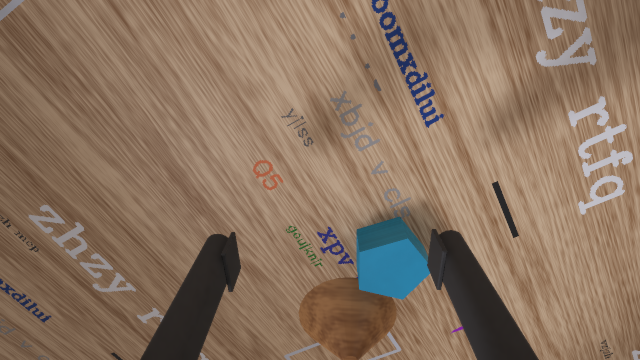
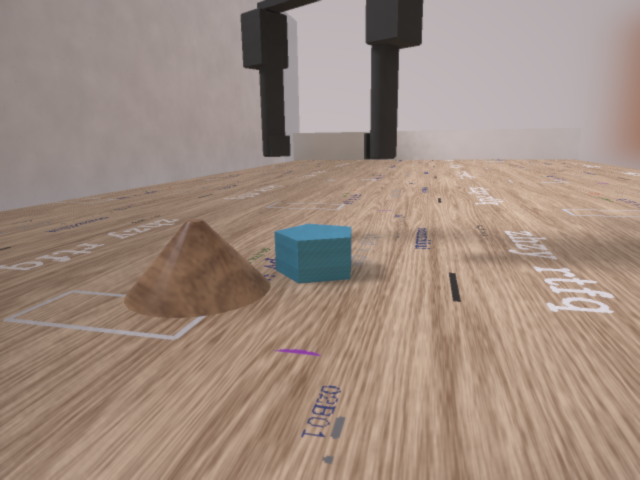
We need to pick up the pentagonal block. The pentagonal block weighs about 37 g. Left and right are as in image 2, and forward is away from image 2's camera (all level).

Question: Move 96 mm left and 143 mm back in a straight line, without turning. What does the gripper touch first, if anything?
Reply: Nothing
